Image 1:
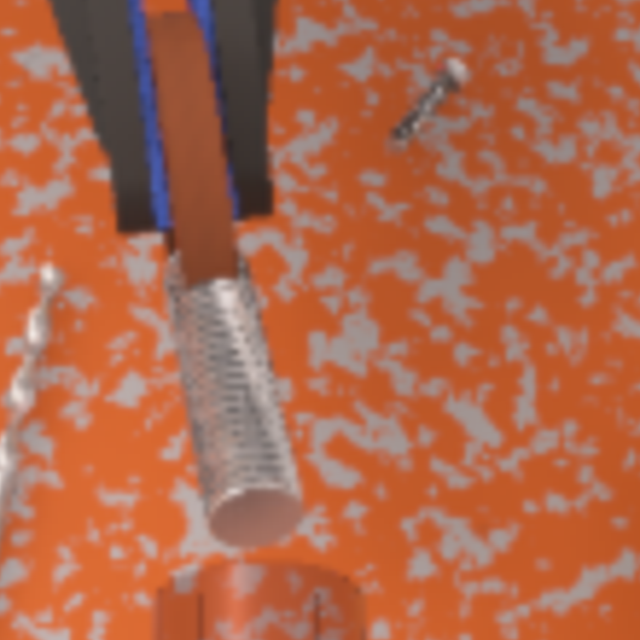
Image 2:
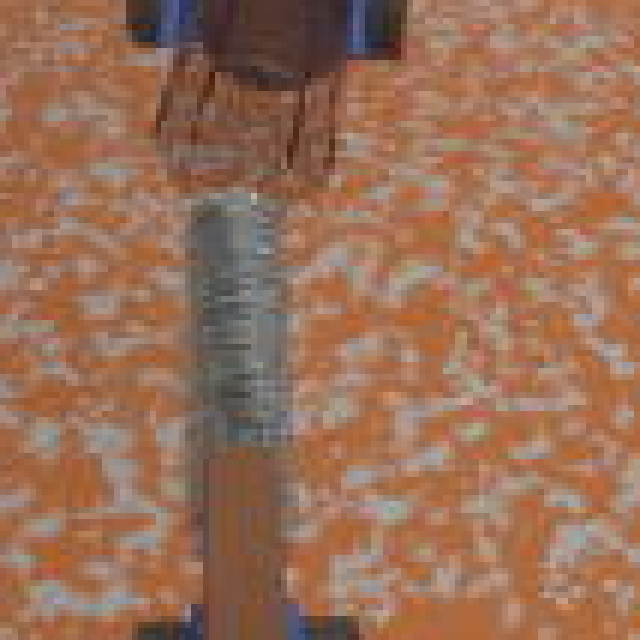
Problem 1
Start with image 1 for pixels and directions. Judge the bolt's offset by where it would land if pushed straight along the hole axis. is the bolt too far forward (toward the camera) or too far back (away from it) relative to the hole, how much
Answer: too far back, 3 mm

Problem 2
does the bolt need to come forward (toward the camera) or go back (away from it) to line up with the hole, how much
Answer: forward, 3 mm

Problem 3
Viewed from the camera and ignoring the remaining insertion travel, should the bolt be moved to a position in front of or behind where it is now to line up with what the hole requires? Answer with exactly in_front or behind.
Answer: in_front

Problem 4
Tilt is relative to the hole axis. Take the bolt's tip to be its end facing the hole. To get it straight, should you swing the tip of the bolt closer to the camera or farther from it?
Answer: farther

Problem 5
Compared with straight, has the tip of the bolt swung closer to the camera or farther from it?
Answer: closer

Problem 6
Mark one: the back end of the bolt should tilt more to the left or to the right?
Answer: right

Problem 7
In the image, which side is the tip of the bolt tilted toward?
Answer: Right

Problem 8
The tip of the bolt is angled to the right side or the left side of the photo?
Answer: It is angled to the right side.
